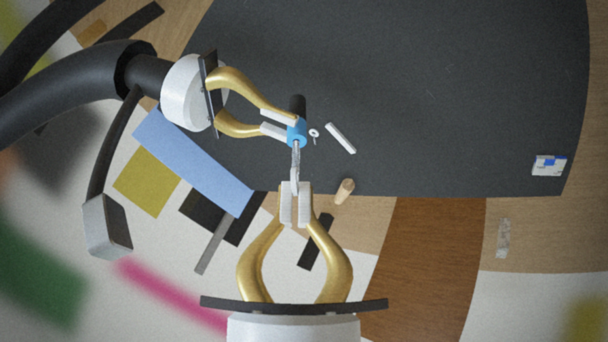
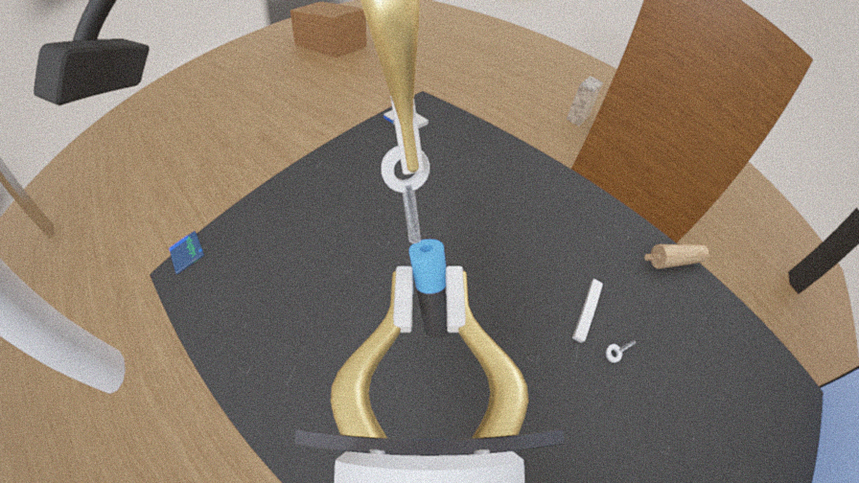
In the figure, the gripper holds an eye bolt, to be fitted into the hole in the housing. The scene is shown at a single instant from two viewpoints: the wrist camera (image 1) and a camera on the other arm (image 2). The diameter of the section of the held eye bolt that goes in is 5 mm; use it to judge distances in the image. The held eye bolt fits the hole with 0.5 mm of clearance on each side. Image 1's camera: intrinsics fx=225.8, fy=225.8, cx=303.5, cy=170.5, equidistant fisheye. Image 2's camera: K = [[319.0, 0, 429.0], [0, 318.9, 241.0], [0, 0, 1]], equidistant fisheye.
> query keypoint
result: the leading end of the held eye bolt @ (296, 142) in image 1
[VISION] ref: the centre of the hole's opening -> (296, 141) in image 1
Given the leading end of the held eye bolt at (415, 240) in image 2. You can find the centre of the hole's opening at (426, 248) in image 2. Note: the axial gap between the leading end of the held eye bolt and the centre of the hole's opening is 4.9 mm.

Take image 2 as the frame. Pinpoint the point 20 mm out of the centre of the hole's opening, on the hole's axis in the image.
(420, 207)
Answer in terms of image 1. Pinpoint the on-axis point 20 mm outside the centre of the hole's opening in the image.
(295, 163)
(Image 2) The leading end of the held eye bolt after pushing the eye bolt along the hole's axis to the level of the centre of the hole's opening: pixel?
(416, 250)
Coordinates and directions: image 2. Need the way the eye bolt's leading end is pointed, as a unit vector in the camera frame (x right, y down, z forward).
[0.09, 0.85, 0.52]
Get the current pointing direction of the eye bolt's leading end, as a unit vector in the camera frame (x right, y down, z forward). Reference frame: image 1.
[0.00, -0.83, 0.56]
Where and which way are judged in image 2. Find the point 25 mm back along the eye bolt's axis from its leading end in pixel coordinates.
(407, 185)
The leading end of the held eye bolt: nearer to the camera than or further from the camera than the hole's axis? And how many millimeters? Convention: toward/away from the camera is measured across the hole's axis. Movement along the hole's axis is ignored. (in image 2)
nearer, 0.3 mm
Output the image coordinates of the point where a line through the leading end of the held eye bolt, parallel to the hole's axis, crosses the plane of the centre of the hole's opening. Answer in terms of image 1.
(296, 137)
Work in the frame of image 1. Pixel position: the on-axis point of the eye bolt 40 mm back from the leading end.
(295, 192)
